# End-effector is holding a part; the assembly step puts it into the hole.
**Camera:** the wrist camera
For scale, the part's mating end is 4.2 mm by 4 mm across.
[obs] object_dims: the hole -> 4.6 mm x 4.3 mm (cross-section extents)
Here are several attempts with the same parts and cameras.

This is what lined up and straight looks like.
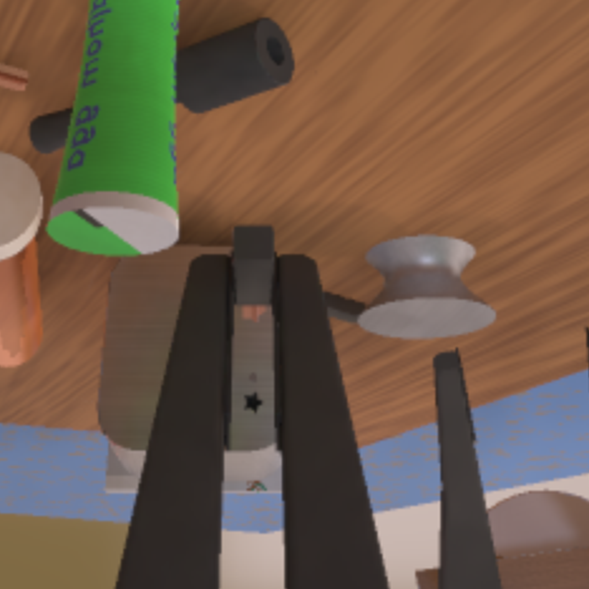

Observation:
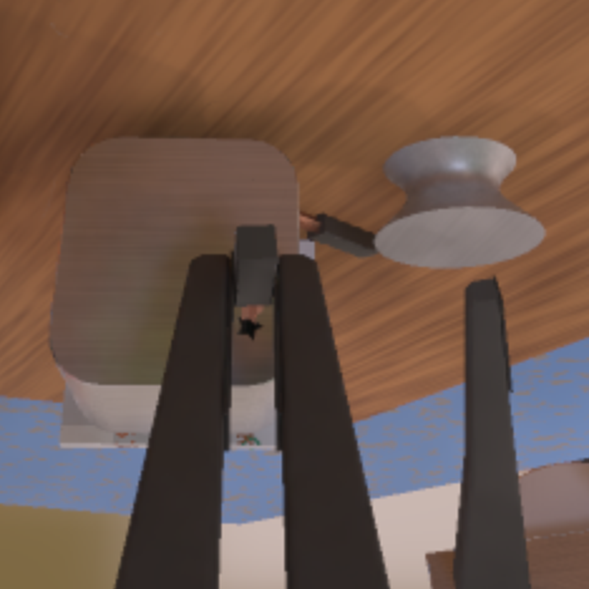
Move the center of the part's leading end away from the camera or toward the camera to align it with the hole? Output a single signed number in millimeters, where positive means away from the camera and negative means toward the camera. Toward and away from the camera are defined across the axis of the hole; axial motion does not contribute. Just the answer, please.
0.0
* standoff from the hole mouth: 7.7 mm
